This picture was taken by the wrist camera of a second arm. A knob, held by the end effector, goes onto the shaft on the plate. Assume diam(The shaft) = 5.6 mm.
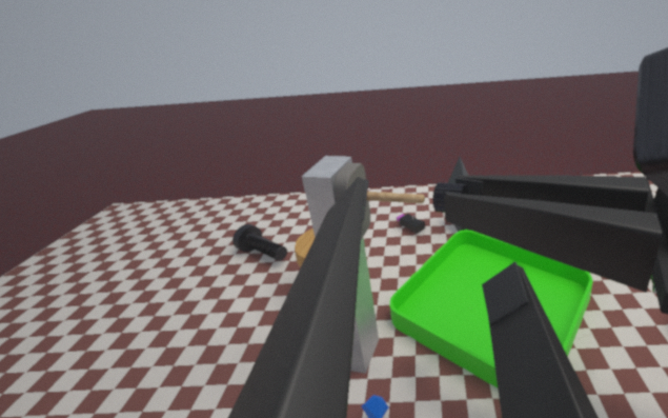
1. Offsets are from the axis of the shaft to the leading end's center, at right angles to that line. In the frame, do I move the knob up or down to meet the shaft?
down
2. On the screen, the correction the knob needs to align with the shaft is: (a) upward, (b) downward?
(b) downward
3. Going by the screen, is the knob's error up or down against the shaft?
The error is up on the screen.
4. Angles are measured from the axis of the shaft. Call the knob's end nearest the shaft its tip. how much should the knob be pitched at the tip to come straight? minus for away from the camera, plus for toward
+9°
